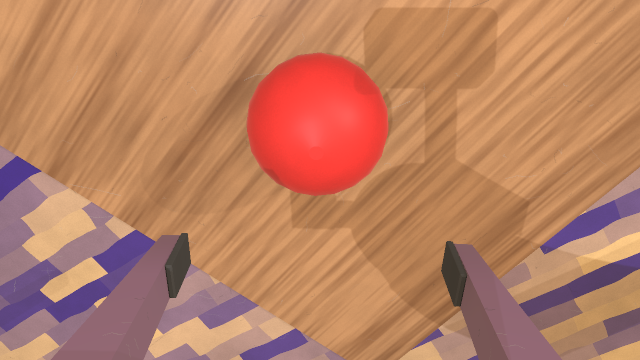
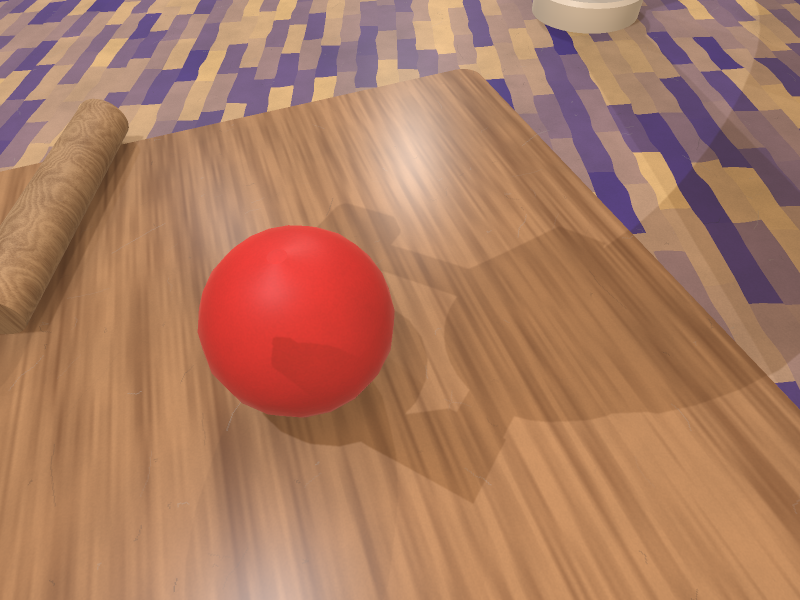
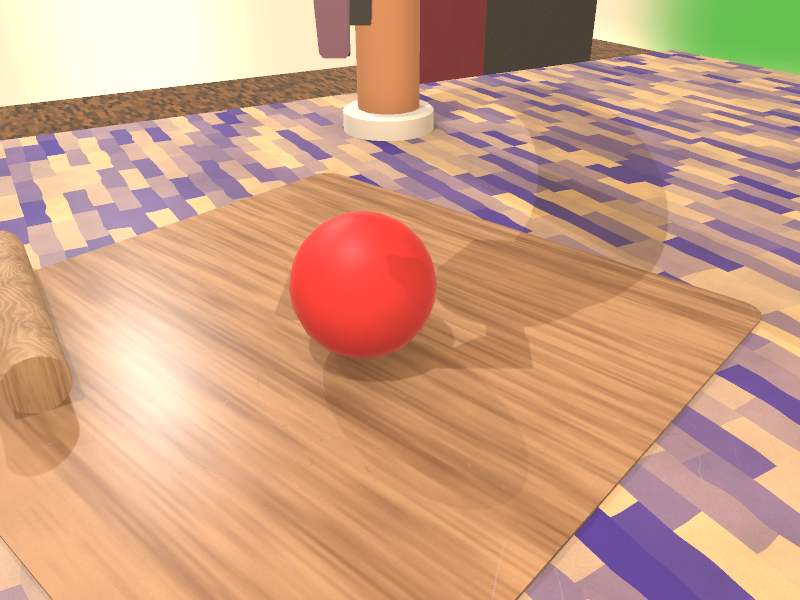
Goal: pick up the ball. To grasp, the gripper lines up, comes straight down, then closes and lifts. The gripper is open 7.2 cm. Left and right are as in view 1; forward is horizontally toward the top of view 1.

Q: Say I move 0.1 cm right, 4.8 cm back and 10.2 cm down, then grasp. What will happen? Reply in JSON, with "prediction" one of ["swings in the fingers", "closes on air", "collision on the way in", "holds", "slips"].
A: {"prediction": "closes on air"}

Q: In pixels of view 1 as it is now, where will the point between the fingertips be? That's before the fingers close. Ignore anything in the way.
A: (322, 214)
